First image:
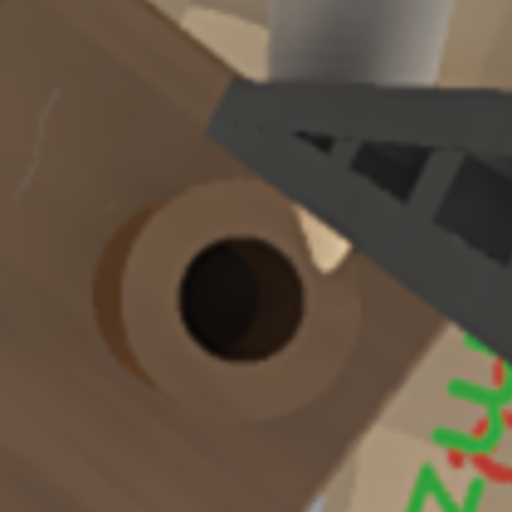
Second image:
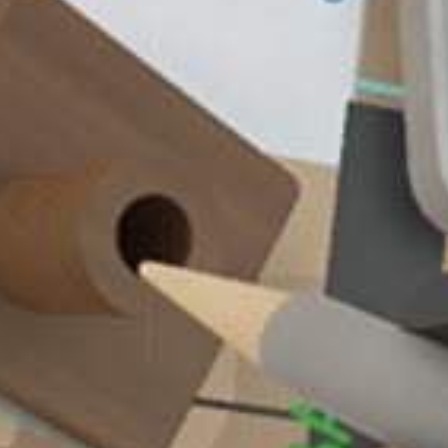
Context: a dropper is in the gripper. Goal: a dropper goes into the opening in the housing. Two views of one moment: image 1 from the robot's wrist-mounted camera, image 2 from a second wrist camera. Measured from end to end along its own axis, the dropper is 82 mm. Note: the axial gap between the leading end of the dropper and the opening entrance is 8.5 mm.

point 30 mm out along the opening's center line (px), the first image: [298, 304]
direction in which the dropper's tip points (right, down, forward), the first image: [0.12, 0.41, 0.90]
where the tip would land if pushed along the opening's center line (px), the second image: [116, 269]

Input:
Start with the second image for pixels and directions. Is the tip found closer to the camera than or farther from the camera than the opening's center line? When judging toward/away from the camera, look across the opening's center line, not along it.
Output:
closer

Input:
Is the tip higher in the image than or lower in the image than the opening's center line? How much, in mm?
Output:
3.9 mm lower

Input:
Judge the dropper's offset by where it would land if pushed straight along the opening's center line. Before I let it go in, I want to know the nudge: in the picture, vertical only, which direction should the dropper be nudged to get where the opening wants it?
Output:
Up
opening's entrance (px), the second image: [154, 237]
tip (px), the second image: [145, 269]
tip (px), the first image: [326, 259]
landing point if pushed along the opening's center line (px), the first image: [308, 260]
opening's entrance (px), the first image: [241, 299]

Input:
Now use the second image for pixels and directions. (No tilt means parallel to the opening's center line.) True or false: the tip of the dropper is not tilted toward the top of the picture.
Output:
False

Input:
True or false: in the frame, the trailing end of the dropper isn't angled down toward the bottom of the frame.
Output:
False
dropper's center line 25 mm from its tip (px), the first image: [339, 154]
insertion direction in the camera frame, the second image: [-0.47, -0.08, 0.88]
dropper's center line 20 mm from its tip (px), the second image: [248, 317]

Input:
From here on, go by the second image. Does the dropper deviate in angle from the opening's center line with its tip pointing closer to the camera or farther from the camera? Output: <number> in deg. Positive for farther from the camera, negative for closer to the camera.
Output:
-9
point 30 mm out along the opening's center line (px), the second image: [278, 229]
